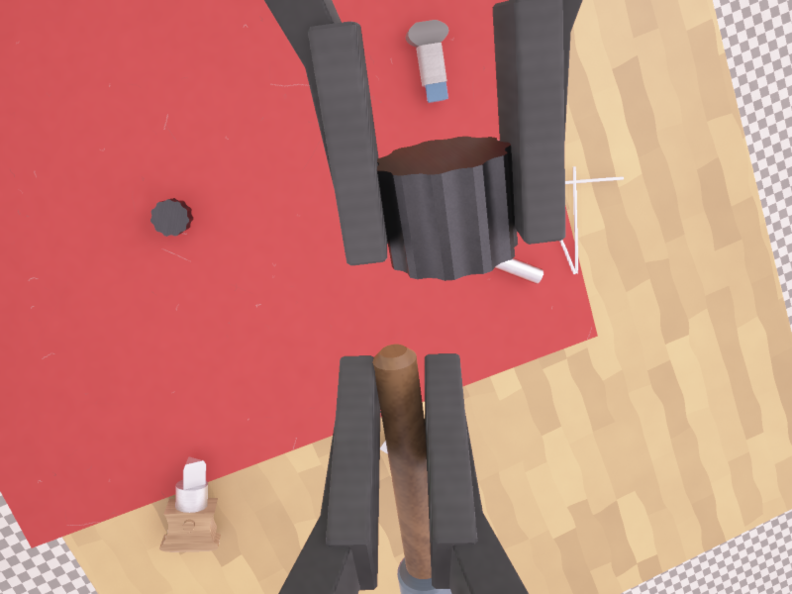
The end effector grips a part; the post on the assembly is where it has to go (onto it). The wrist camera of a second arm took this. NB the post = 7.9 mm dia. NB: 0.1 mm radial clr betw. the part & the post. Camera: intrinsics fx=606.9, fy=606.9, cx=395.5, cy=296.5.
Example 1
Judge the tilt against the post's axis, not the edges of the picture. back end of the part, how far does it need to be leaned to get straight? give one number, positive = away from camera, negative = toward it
+2°
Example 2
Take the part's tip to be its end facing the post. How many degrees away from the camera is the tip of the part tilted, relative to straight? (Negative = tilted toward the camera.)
2°
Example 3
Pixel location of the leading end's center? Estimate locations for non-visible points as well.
(453, 252)
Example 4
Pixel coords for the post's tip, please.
(393, 350)
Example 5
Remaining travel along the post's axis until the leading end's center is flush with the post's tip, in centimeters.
1.6 cm
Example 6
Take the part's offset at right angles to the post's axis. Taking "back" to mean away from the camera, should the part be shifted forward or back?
forward
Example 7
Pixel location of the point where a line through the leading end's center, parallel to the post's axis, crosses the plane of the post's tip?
(461, 337)
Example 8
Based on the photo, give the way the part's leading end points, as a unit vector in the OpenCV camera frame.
[0.16, 0.88, 0.45]
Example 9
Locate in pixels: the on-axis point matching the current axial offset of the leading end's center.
(380, 265)
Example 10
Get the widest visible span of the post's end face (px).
27
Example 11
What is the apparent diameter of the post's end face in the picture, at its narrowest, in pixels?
13
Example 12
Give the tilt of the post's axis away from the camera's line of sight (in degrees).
60
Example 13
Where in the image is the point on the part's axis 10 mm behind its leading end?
(446, 195)
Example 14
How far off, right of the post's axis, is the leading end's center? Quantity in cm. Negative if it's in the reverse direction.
1.2
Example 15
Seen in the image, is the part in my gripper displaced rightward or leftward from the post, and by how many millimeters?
Rightward, 12 mm
